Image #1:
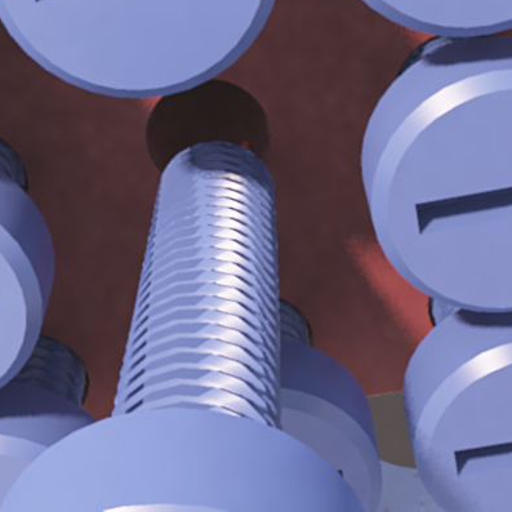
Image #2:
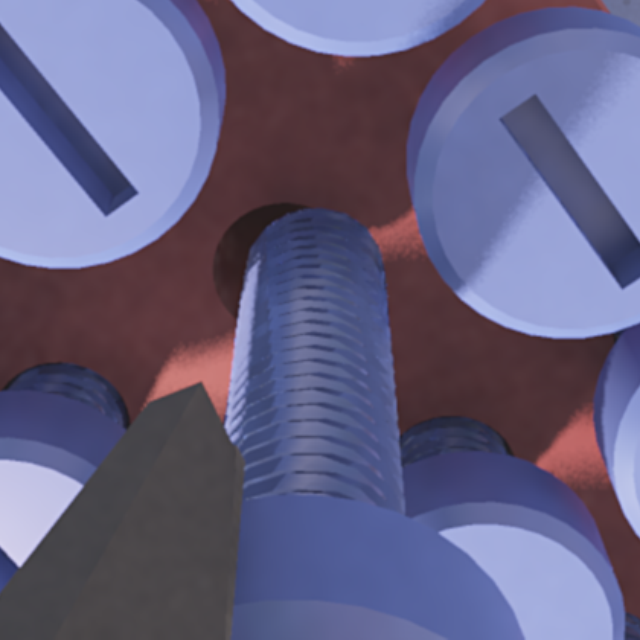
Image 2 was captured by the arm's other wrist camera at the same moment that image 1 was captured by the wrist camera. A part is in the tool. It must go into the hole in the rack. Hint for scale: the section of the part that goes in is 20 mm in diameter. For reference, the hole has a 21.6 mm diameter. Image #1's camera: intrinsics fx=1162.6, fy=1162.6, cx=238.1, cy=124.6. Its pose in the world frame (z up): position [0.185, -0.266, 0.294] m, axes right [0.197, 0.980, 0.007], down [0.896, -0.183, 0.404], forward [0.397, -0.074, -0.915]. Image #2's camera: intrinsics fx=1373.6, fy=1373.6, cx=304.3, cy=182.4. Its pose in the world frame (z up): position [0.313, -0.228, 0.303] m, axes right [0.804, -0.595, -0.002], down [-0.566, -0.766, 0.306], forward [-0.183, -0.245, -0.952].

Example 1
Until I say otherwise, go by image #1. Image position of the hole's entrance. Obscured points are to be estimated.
(208, 136)

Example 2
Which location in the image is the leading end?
(217, 193)

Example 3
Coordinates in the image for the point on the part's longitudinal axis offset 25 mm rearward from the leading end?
(210, 265)

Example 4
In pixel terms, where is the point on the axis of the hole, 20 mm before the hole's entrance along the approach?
(205, 189)

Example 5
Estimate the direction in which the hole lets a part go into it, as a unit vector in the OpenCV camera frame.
[-0.01, -0.40, 0.91]

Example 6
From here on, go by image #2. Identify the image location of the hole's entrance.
(284, 271)

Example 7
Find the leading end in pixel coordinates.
(316, 270)

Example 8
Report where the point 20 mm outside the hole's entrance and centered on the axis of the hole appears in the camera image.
(282, 325)

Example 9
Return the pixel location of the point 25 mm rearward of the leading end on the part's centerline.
(313, 351)

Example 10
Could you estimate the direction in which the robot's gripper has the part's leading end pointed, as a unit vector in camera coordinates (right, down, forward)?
[0.02, -0.34, 0.94]

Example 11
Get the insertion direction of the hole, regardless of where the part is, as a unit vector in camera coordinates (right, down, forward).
[0.00, -0.31, 0.95]

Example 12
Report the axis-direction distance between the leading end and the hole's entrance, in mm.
10 mm

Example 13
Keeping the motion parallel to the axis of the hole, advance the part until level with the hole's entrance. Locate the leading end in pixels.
(315, 246)

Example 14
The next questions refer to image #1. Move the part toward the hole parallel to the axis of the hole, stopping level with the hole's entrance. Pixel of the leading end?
(217, 167)

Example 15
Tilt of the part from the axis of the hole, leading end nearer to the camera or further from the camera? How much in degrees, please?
further, 1.9°

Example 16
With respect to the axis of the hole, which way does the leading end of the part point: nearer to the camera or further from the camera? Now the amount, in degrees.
further, 1.9°

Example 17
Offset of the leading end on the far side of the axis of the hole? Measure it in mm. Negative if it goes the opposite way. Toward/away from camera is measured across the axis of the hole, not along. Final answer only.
+6

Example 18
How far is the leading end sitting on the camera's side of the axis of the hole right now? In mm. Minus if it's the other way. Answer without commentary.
-6
